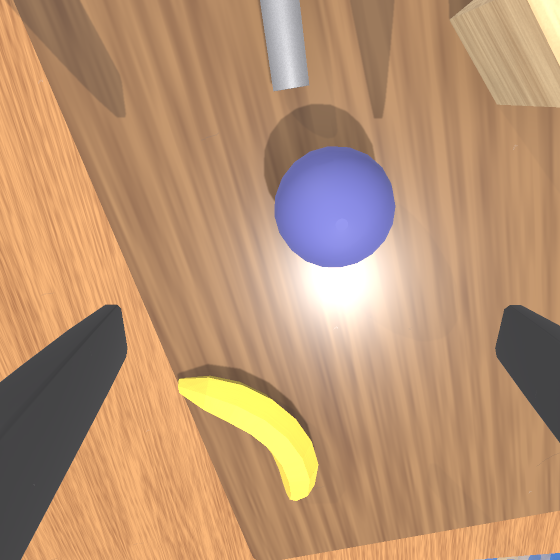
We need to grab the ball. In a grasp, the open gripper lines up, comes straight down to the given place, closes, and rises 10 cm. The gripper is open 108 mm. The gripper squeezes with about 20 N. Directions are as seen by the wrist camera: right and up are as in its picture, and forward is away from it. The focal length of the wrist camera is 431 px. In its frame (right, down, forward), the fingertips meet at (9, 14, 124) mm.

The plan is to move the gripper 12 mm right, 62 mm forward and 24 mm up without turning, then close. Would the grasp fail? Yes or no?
Yes

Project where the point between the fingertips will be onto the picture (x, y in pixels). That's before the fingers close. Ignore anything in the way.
(329, 257)

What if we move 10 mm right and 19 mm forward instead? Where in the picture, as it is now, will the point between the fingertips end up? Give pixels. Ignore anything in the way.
(338, 322)

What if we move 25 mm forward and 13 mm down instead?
(307, 359)

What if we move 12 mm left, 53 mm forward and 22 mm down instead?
(274, 367)

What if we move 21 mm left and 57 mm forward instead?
(252, 313)

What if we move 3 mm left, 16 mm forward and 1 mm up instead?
(298, 320)

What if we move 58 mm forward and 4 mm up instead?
(302, 303)

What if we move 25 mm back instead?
(320, 341)
